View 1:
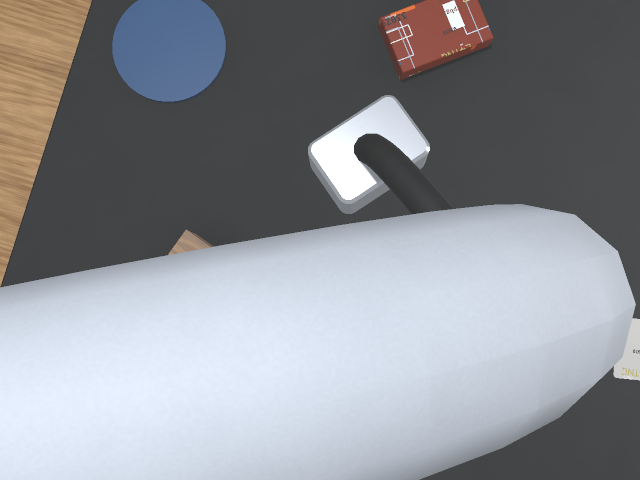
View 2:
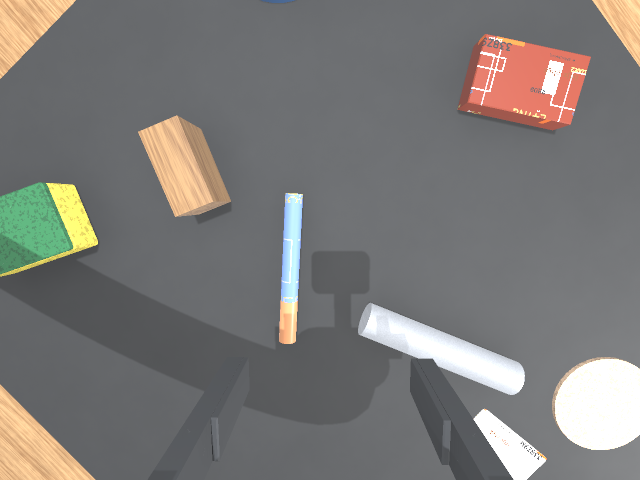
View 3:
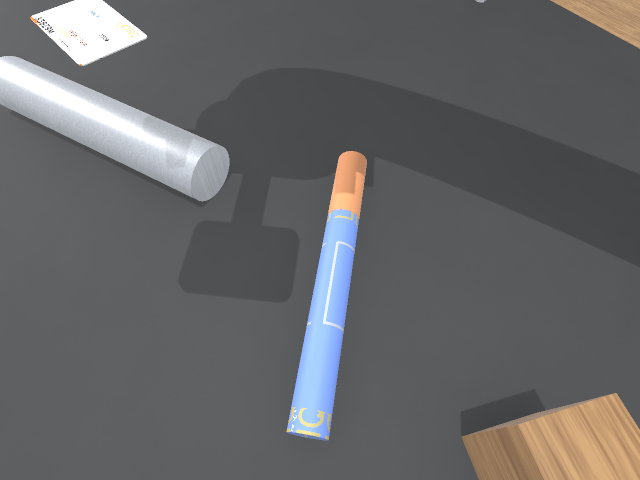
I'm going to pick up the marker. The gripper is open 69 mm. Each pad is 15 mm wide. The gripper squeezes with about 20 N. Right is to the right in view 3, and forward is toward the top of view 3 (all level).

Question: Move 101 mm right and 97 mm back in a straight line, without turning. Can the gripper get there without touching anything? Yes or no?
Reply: Yes
